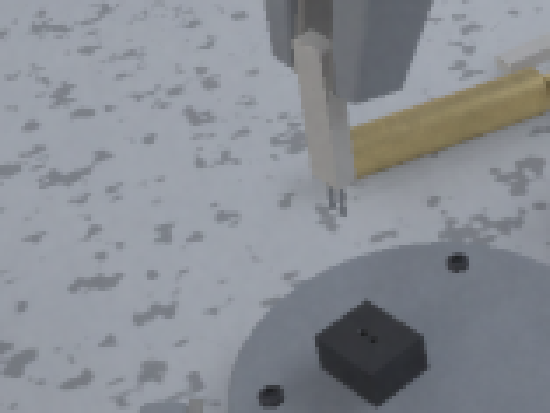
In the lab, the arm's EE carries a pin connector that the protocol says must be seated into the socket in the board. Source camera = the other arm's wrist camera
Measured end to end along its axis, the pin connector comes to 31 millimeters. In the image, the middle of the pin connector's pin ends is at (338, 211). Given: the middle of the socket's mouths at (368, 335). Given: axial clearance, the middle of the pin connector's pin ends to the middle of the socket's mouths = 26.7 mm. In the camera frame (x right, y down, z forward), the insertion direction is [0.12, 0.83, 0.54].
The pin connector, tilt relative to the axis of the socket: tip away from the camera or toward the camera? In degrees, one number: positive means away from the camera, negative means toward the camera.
4
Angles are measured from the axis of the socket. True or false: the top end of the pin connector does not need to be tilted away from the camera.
False
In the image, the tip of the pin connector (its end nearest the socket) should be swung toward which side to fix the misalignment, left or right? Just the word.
right
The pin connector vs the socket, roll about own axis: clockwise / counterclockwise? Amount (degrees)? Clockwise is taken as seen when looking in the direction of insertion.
Hard to tell from this view: somewhere between 21 deg clockwise and 36 deg counterclockwise. A closer look or another angle would help.
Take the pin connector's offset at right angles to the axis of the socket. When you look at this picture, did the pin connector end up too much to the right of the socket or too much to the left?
left
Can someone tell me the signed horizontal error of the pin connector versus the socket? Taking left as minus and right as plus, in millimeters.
-1.1 mm
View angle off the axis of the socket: 48 deg
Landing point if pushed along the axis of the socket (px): (362, 339)
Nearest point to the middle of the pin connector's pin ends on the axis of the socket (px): (344, 207)
